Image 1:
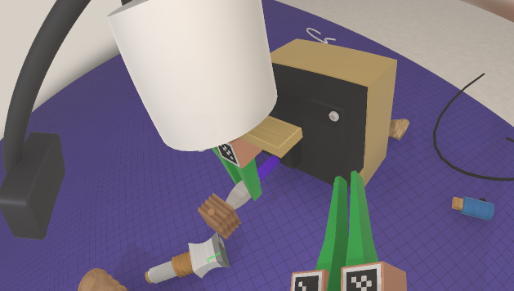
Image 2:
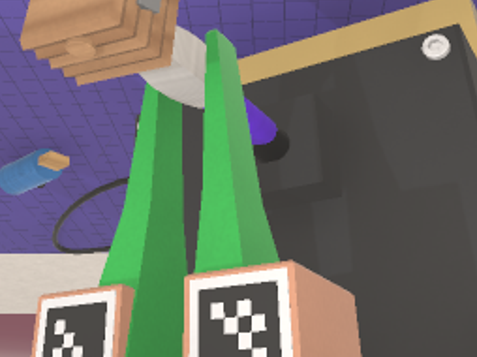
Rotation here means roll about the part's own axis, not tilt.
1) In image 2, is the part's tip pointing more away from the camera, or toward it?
Away
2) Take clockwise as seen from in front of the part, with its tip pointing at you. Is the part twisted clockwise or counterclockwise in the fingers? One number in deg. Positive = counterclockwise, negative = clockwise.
+6
